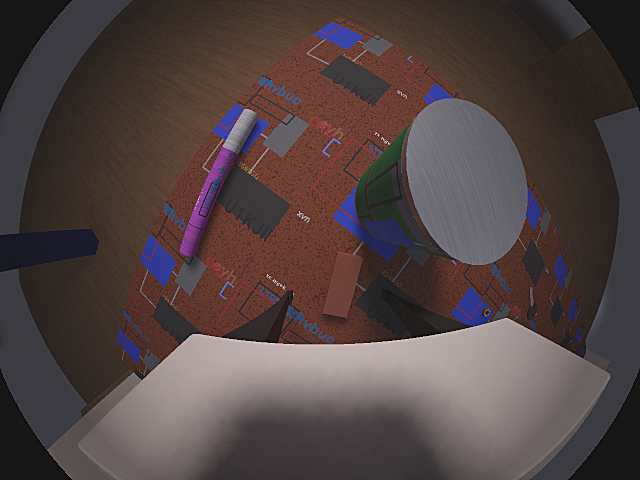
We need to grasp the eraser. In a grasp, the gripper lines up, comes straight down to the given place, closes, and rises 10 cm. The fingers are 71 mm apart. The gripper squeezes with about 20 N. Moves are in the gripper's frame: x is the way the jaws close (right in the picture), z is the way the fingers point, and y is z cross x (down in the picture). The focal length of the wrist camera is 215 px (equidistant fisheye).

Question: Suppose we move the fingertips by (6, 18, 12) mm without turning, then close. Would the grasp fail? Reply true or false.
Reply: false

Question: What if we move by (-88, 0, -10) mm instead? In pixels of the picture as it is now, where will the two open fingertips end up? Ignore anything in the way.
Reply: (189, 291) and (269, 297)

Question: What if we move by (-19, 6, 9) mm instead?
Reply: (272, 296) and (356, 297)
